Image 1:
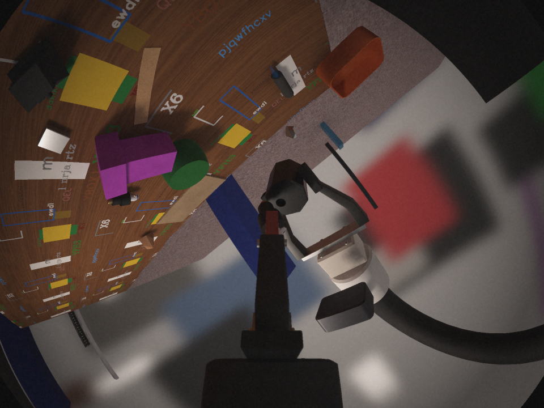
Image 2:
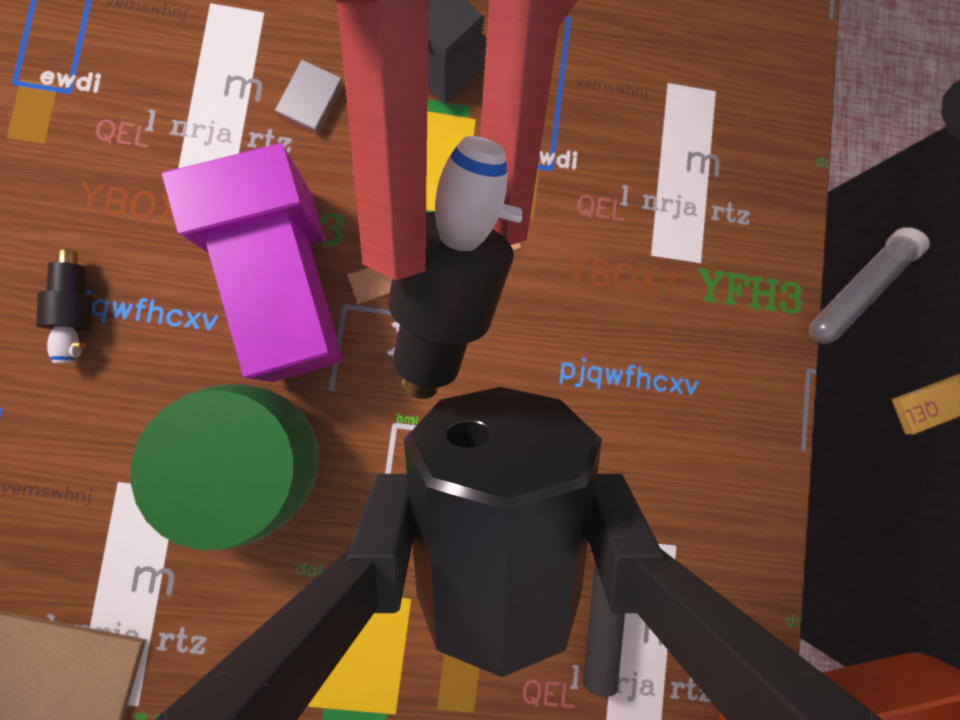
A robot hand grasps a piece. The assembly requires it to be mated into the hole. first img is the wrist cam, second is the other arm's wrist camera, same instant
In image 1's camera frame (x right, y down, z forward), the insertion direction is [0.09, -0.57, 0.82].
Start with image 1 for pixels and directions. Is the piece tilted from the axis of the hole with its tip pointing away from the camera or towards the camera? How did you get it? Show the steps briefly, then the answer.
Tip at (263, 204)
10 mm back along its center line: (266, 209)
If it were straight, that would be at (262, 210)
The difference has a component of 0.5 px towards the camera
At about 0.87 px/mm, that's 0.5 / 0.87 = 0.6 mm
Its rear end leans asin(0.6 / 10) = 3° that way, so its tip points away from the camera
So: Away
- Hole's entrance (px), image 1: (280, 202)
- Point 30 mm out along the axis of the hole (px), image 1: (278, 222)
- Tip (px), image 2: (420, 386)
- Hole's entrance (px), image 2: (468, 433)
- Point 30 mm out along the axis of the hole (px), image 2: (467, 299)
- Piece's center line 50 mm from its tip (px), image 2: (475, 174)
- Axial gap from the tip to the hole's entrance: 4.8 mm
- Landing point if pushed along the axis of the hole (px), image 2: (421, 404)
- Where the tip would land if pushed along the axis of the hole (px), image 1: (264, 201)
